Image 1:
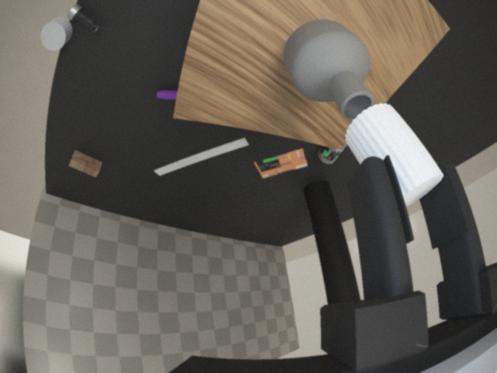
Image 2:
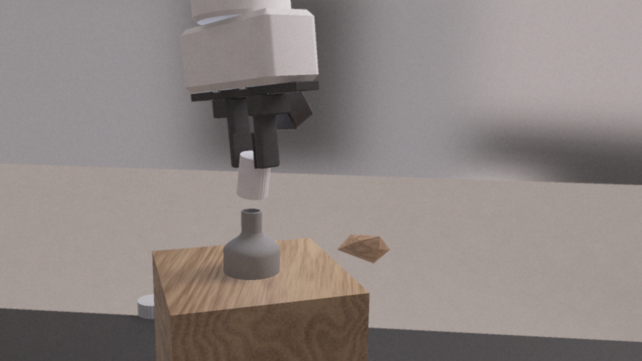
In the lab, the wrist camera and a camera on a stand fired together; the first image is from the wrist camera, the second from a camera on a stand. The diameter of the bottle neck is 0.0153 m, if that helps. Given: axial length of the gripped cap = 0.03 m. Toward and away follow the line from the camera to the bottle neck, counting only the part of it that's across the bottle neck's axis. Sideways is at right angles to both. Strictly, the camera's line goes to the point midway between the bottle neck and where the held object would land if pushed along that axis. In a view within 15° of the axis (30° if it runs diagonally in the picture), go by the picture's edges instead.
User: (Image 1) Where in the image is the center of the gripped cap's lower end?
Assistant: [370, 126]

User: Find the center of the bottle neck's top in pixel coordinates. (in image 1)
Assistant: [358, 106]

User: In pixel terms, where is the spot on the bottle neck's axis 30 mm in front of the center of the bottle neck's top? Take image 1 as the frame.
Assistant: [391, 167]

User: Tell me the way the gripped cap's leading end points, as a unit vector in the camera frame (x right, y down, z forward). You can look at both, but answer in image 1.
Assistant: [-0.28, -0.83, 0.48]

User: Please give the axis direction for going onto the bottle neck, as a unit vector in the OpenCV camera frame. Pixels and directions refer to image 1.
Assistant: [-0.13, -0.87, 0.48]

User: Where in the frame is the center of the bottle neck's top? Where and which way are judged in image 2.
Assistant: [251, 210]

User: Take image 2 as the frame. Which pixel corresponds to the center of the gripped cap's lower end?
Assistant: [252, 194]

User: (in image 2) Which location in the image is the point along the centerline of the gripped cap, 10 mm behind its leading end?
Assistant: [253, 181]

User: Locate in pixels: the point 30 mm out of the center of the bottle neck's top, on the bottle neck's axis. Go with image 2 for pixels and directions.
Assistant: [251, 170]

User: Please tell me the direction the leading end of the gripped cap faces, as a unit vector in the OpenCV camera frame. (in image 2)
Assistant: [-0.13, 0.94, 0.31]

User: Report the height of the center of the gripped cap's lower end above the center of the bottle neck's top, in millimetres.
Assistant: 11.9

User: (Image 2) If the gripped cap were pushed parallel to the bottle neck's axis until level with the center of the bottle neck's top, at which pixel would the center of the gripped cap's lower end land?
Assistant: [252, 210]

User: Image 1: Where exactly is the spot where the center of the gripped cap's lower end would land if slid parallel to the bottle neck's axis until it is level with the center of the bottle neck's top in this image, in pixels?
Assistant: [357, 105]

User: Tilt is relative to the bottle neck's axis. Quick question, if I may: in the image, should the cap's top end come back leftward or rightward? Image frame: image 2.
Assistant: It should come back 6° leftward.

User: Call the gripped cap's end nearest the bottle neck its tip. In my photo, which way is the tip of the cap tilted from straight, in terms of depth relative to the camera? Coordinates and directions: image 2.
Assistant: Away from the camera

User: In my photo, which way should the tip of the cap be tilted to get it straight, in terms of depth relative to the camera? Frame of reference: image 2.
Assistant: Toward the camera
